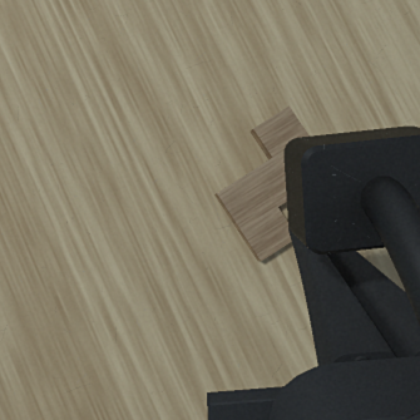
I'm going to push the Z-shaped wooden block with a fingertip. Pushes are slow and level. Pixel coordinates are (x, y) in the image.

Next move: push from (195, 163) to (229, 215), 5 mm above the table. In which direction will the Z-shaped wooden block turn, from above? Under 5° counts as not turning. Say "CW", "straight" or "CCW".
CCW
